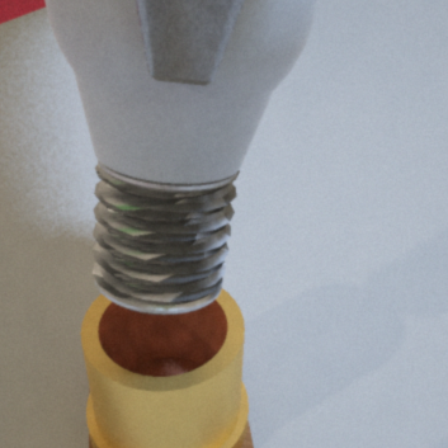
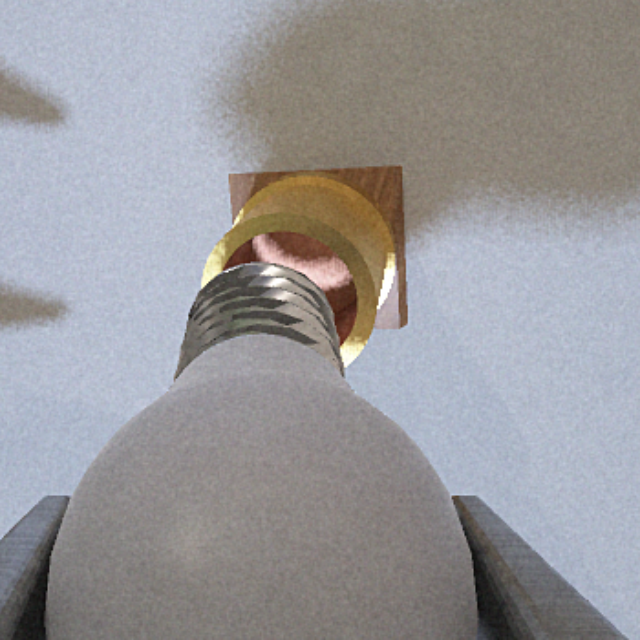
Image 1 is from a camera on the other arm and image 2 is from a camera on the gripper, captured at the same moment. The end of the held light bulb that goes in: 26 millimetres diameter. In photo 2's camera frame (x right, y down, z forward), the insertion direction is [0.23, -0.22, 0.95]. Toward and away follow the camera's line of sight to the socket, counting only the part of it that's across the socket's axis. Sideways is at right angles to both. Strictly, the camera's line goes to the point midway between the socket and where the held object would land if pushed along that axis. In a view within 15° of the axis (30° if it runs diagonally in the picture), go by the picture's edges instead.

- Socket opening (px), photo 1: [163, 326]
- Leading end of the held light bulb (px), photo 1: [158, 282]
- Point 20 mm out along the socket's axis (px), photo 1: [159, 254]
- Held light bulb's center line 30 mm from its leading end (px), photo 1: [170, 133]
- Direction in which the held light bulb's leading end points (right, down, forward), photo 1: [-0.11, 0.87, 0.47]
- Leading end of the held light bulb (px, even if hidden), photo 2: [260, 326]
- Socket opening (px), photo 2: [286, 299]
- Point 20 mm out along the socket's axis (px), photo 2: [263, 341]
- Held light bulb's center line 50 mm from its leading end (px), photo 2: [260, 554]
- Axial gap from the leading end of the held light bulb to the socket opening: 14.5 mm
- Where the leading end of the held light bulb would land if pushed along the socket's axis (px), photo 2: [277, 297]
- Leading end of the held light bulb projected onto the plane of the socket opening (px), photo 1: [161, 332]
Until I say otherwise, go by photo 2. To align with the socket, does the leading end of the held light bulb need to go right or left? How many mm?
Right, 1.7 mm
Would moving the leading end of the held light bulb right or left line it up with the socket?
Right
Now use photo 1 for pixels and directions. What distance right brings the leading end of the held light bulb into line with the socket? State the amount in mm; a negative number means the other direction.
0.4
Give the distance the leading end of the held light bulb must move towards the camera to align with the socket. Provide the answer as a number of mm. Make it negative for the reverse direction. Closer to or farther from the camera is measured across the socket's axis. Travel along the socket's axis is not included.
-1.8
